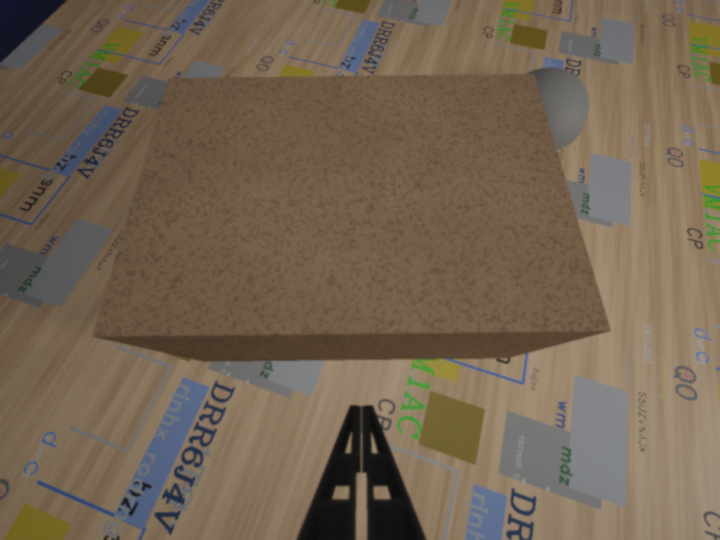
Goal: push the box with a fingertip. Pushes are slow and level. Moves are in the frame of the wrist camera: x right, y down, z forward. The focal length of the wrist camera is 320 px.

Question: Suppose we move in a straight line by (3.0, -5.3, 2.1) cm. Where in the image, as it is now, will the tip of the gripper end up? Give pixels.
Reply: (432, 266)

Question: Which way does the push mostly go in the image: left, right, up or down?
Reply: up

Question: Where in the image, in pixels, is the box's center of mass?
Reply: (353, 231)

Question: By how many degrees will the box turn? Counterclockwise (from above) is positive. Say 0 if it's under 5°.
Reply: 18
